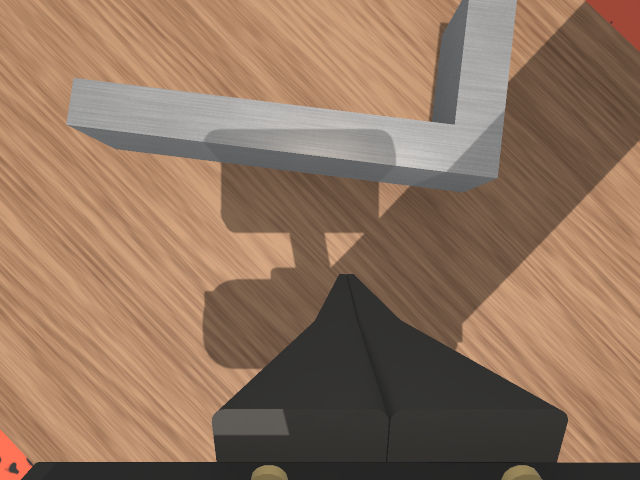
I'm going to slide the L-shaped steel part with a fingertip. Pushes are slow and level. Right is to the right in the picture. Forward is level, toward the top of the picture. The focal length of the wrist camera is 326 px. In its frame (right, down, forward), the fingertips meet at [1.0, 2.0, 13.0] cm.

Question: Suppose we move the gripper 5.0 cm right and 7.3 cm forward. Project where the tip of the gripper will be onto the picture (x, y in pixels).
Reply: [467, 109]

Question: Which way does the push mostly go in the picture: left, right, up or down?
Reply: up

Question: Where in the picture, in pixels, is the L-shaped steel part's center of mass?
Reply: [333, 125]

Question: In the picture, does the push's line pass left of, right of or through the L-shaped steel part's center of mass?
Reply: Right of it

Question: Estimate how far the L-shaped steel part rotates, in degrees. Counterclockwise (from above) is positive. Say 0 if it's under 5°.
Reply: 20

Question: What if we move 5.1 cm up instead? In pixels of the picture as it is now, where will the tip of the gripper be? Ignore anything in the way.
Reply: [361, 314]

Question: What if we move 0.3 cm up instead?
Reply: [346, 290]
